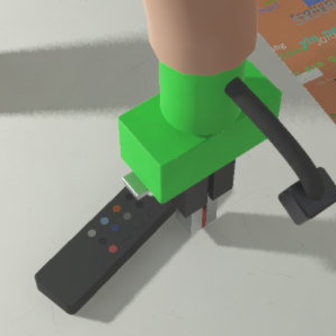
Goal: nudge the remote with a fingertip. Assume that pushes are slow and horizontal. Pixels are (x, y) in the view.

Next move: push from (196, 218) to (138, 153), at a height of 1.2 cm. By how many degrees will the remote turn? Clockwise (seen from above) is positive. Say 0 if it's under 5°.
-38
